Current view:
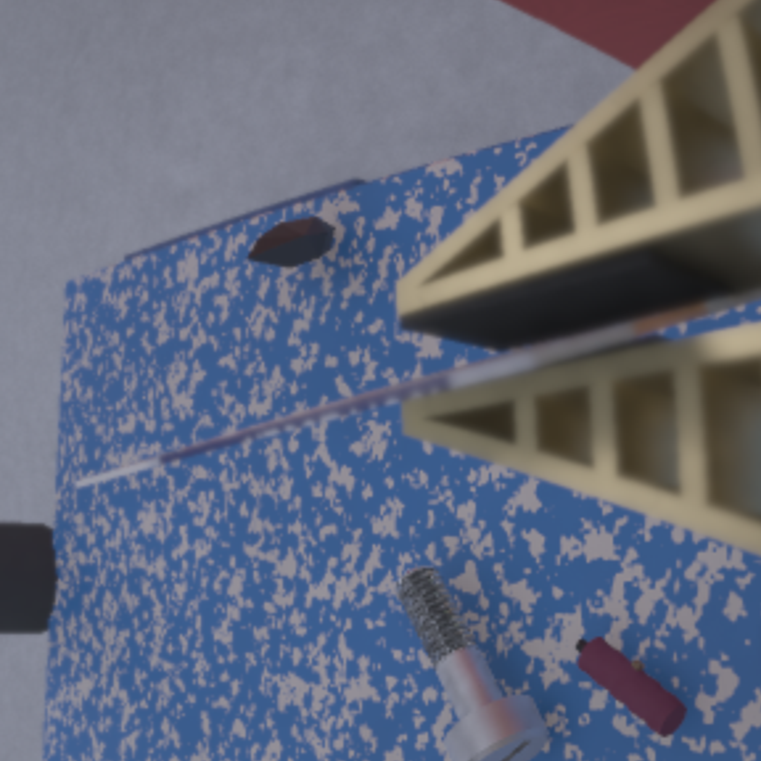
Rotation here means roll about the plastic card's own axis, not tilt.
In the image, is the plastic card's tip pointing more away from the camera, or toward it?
away
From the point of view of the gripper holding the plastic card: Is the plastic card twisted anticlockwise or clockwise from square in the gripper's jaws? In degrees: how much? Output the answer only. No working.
anticlockwise, 19°
